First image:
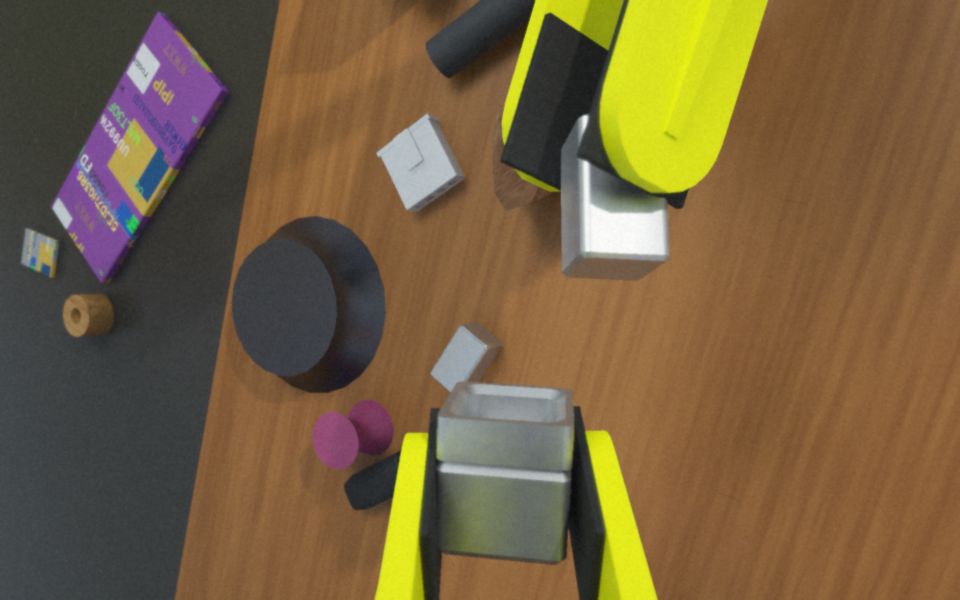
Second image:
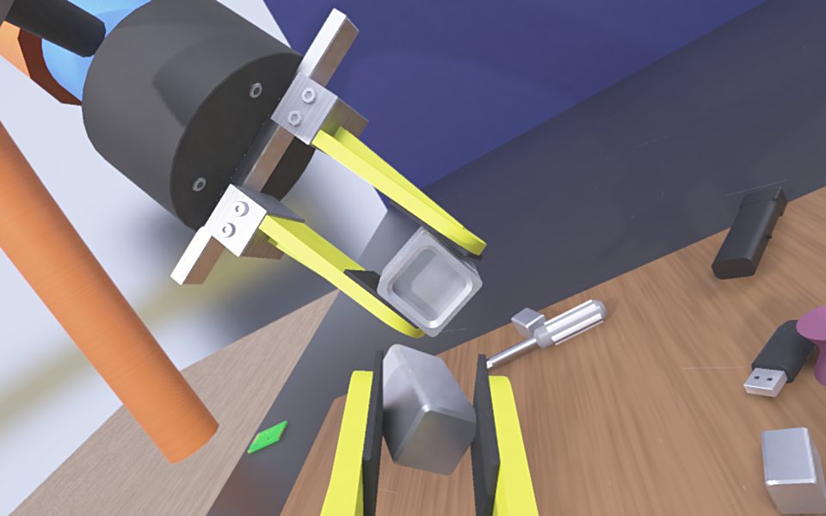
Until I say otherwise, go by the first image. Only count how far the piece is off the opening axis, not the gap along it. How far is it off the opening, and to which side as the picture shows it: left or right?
16 mm to the right

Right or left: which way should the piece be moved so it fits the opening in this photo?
left

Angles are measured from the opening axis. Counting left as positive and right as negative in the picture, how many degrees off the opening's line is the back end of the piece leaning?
4°

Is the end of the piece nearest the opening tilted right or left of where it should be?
right

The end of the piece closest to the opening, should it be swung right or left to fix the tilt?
It should be swung left.

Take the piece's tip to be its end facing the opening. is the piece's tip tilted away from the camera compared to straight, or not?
no

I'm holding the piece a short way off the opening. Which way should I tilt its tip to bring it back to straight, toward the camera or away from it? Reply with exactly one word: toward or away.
away

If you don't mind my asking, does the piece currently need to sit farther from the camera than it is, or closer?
closer

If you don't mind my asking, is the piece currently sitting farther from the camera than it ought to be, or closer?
farther

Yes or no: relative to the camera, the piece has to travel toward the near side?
Yes
